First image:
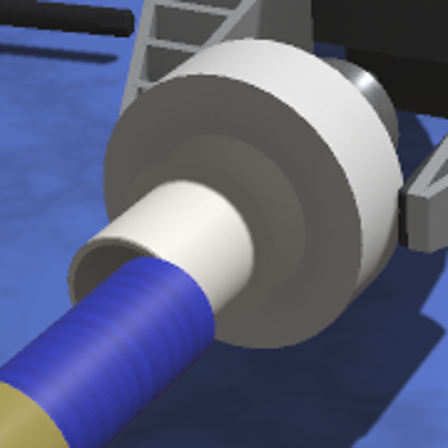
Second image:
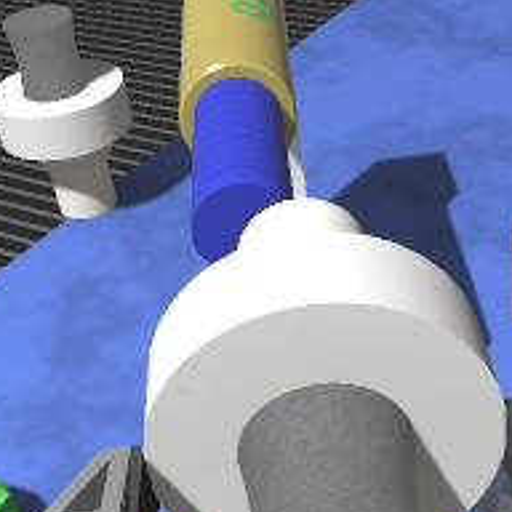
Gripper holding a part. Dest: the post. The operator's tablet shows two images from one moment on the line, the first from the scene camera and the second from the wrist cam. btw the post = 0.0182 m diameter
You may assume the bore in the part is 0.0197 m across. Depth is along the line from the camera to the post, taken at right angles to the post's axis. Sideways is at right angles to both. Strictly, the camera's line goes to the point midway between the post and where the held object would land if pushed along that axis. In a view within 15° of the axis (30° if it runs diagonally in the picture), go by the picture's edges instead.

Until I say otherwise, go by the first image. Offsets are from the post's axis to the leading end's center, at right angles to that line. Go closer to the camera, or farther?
Closer.
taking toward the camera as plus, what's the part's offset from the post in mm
-8.8 mm
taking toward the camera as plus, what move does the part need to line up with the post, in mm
+8.8 mm
